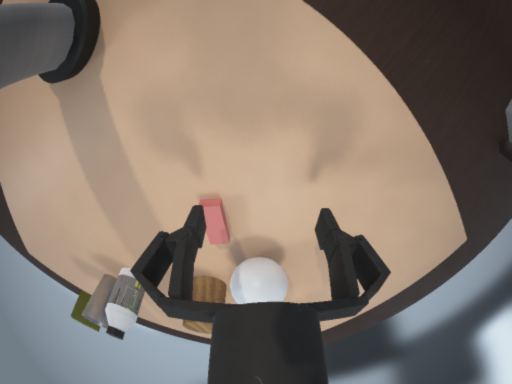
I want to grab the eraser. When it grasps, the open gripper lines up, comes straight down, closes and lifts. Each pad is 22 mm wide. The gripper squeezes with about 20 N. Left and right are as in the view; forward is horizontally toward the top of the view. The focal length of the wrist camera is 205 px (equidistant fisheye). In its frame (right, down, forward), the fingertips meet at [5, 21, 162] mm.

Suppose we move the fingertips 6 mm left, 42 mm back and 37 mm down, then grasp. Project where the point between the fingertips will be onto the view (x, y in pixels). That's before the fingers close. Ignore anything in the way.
[255, 222]

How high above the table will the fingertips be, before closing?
4 mm

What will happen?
A finger hits the eraser on the way in.

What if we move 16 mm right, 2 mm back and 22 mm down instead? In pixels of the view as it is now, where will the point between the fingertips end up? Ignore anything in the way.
[279, 203]

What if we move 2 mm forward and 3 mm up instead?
[262, 219]
